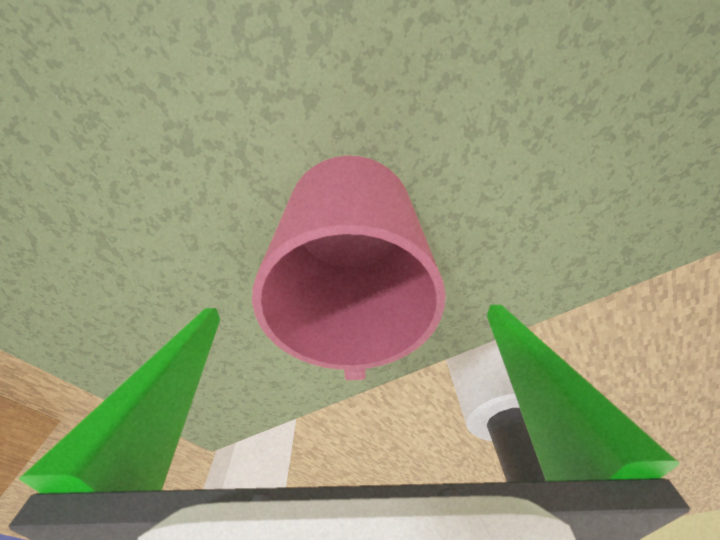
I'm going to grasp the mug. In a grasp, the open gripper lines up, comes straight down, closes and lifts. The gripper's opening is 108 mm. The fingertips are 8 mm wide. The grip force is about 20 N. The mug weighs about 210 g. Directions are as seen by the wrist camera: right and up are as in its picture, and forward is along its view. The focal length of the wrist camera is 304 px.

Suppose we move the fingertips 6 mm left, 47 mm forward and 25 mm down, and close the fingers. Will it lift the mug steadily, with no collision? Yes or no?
Yes

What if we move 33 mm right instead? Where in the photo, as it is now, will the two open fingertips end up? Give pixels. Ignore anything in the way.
[302, 313] and [570, 310]

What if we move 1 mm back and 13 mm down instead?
[217, 346] and [489, 342]

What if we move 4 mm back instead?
[214, 315] and [492, 311]

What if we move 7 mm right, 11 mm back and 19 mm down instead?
[223, 371] and [521, 366]

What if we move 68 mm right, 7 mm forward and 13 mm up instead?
[389, 281] and [642, 278]

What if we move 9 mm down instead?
[219, 335] and [489, 331]

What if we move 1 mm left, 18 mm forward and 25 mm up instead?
[235, 254] and [470, 252]

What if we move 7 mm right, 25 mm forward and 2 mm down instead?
[256, 311] and [480, 308]
